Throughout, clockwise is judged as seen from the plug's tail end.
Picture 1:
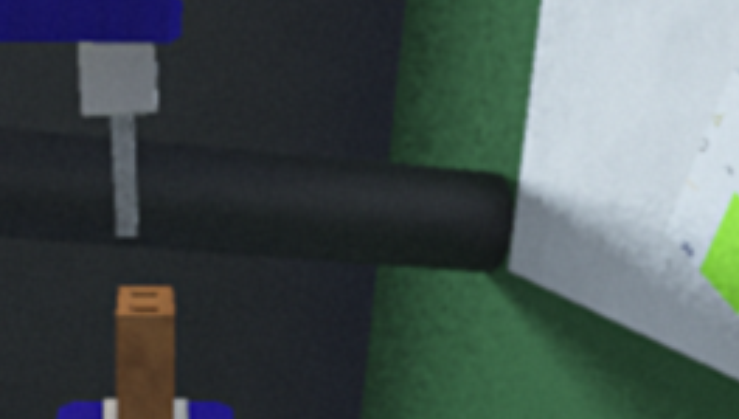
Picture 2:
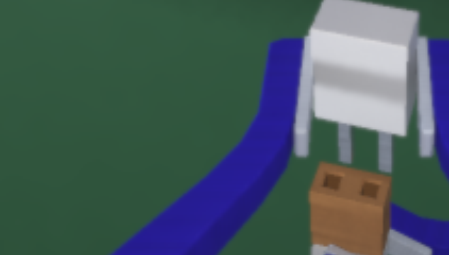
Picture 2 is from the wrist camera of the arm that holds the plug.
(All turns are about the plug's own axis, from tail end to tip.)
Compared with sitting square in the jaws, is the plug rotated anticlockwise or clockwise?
Clockwise
